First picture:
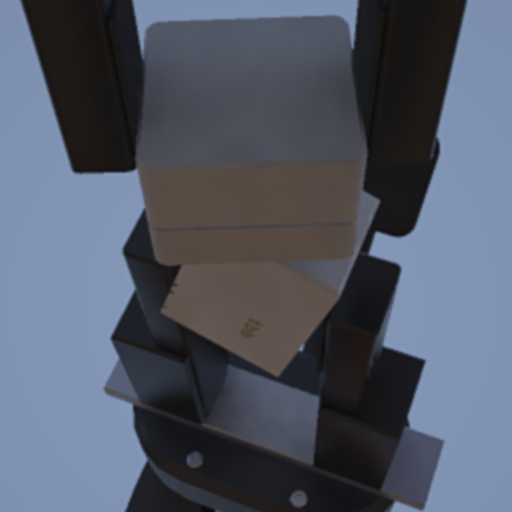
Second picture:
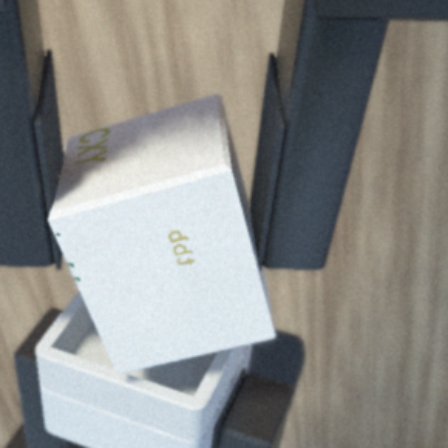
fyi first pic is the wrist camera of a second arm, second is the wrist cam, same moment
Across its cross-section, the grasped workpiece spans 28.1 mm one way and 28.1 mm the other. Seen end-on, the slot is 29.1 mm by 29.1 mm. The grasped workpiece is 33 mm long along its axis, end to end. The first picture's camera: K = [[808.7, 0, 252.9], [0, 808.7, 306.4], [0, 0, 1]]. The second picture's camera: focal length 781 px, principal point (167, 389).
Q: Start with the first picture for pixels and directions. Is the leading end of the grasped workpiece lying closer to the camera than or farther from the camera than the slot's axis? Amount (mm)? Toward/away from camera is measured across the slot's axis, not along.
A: 0.8 mm farther

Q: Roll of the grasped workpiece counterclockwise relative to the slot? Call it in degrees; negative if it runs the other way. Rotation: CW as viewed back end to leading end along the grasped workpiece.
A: +24

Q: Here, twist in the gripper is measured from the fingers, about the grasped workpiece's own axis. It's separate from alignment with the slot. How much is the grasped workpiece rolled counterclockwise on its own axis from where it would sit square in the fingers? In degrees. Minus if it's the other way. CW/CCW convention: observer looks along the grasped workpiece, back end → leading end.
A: 0

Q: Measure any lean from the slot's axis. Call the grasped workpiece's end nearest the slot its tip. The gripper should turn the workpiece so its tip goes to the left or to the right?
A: So the tip goes to the left.

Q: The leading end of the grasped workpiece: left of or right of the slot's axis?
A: Right
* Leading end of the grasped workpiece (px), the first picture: (298, 208)
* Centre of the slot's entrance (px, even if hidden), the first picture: (252, 188)
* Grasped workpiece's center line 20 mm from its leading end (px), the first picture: (262, 267)
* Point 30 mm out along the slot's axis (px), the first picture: (255, 283)
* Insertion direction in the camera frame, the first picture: [-0.02, -0.55, -0.83]
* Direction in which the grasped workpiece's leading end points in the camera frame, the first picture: [0.33, -0.52, -0.79]
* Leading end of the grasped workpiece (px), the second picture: (194, 311)
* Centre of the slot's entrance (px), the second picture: (152, 321)
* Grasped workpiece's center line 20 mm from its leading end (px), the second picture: (162, 218)
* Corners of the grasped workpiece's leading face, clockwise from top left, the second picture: (129, 287), (257, 255), (271, 338), (123, 373)
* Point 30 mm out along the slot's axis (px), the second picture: (156, 190)
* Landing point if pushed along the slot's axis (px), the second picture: (191, 336)
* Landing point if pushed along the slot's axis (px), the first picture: (298, 184)
